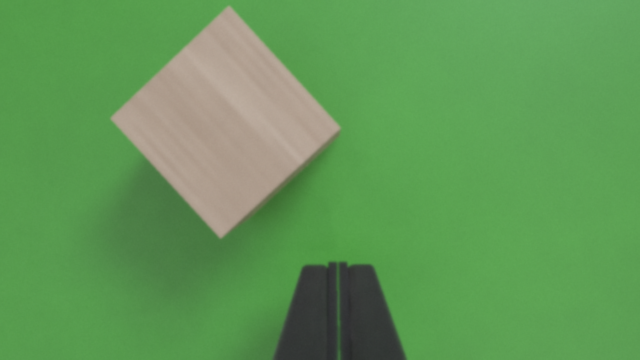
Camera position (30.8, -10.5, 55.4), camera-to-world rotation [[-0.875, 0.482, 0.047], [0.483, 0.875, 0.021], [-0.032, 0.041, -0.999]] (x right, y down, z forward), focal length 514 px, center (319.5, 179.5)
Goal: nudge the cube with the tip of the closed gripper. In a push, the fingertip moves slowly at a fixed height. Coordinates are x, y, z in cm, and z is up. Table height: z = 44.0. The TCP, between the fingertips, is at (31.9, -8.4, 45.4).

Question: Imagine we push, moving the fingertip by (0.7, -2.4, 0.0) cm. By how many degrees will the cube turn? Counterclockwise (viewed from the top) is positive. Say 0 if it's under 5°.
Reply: -23
